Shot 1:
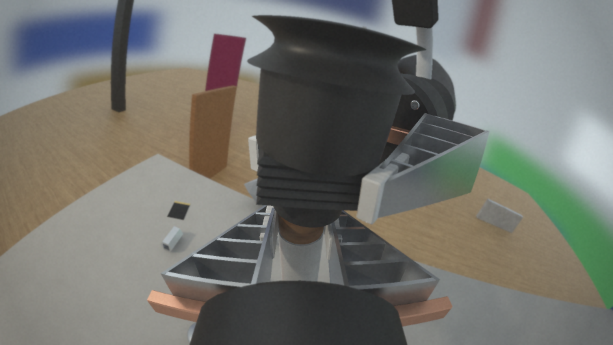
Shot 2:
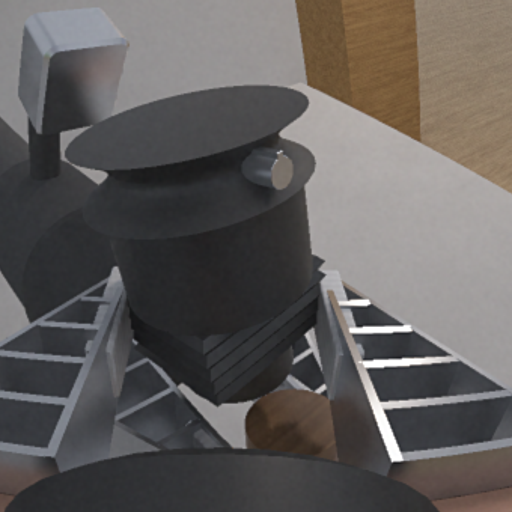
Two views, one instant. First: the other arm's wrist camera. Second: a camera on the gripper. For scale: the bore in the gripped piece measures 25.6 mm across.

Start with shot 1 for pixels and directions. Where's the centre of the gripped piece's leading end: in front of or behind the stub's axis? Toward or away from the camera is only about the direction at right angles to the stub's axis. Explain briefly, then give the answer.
Shot 1: leading end at (307, 201), stub at (302, 193)
Shot 2: leading end at (237, 363), stub at (293, 421)
Let g be the gap along the axis, d the offset away from shot 1's camera, and s the offset to the right in shot 1
s ≈ 2.5 mm
In shot 1 it looks -3.2 mm out along the axis: 0.79 g + 0.61 d - 0.01 s = -3.2
In shot 2 it looks 15.3 mm out along the axis: 0.68 g - 0.51 d - 0.52 s = 15.3
Solving: g = 10.4 mm, d = -18.7 mm
Final answer: in front
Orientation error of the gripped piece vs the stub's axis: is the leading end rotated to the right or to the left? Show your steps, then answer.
Leading end at (307, 201)
50 mm back along its center line: (331, 78)
If it were straight, that would be at (313, 75)
The difference has a component of 18.0 px to the right
At about 3.22 px/mm, that's 18.0 / 3.22 = 5.6 mm
Its rear end leans asin(5.6 / 50) = 6° that way, so its leading end points to the left
Final answer: left
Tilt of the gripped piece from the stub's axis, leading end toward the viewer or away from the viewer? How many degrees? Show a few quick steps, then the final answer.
Leading end at (307, 201)
50 mm back along its center line: (331, 78)
If it were straight, that would be at (313, 75)
The difference has a component of 0.6 px toward the viewer
At about 0.54 px/mm, that's 0.6 / 0.54 = 1.1 mm
Its rear end leans asin(1.1 / 50) = 1° that way, so its leading end points away from the viewer
Final answer: away, 1°
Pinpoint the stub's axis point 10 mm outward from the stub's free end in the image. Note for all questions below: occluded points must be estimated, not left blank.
(302, 177)
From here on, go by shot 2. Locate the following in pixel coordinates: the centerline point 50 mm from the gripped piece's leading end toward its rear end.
(201, 191)
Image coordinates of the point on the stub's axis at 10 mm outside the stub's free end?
(294, 394)
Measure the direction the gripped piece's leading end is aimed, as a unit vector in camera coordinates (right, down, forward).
[0.15, 0.89, 0.42]
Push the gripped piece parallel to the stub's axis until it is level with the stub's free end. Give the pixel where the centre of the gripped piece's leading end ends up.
(239, 391)
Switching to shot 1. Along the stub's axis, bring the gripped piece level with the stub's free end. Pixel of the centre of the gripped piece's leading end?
(306, 219)
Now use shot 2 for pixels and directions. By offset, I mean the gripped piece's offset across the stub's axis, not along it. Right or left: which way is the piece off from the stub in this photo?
It's off to the left.
